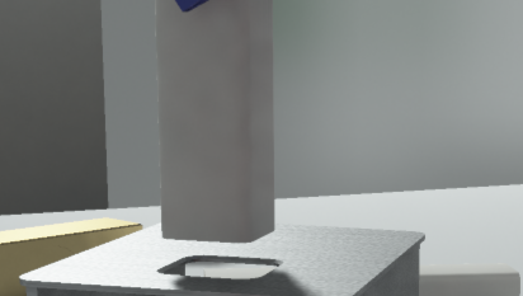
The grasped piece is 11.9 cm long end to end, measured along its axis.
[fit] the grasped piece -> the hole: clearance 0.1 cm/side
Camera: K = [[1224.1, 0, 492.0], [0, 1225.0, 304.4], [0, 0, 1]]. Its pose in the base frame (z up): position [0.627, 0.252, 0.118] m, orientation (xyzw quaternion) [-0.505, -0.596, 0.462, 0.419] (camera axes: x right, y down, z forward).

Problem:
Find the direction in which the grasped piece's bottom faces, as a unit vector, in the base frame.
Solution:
[0.00, 0.00, -1.00]
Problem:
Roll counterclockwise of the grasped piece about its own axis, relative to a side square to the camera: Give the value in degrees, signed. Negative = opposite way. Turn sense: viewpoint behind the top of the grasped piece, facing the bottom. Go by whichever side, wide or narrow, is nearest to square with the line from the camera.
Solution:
-20
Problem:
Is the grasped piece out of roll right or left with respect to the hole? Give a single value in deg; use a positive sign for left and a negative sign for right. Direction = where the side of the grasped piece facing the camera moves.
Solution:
0
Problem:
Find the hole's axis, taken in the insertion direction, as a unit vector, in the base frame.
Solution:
[0.00, 0.00, -1.00]
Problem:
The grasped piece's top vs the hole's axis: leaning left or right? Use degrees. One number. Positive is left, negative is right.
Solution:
0
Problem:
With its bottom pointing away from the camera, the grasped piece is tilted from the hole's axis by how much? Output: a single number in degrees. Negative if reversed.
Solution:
0
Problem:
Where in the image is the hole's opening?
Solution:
[221, 266]
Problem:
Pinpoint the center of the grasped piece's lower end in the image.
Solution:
[219, 233]
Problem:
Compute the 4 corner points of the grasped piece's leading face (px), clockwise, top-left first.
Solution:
[156, 238], [192, 224], [278, 228], [248, 243]
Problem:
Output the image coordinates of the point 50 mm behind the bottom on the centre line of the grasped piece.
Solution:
[216, 47]
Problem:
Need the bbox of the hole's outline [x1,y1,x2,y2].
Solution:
[154, 254, 284, 279]
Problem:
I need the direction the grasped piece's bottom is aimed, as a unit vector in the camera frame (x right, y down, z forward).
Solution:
[-0.03, 0.97, 0.22]
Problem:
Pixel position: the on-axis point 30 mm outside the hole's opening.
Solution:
[219, 157]
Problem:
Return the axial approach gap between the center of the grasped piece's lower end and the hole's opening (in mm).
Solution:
9 mm
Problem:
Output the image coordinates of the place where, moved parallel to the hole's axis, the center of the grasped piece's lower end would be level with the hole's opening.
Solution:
[220, 266]
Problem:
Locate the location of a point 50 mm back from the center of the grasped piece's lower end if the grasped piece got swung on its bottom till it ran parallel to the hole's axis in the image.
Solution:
[216, 47]
